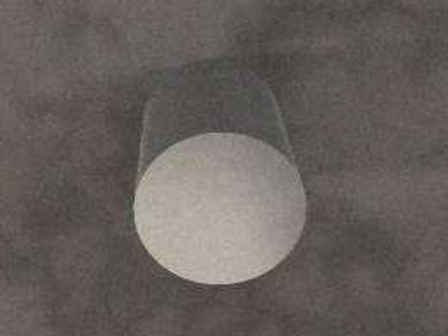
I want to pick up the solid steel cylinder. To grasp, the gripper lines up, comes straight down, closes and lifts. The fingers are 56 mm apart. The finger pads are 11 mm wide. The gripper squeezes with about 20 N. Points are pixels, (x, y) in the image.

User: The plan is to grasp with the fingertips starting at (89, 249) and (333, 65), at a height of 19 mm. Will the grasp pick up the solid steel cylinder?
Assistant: Yes
